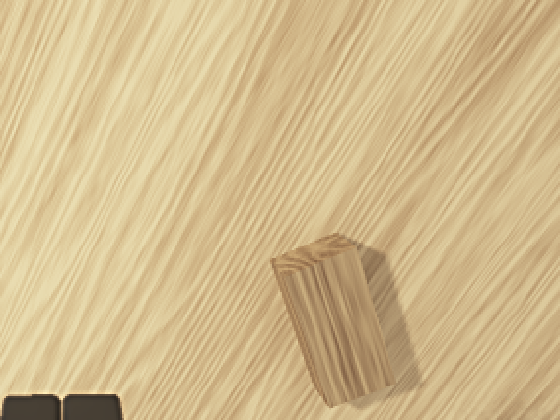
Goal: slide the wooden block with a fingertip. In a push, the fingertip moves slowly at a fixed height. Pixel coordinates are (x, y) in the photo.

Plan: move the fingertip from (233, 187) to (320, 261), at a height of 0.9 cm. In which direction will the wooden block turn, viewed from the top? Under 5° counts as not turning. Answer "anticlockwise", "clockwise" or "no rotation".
clockwise
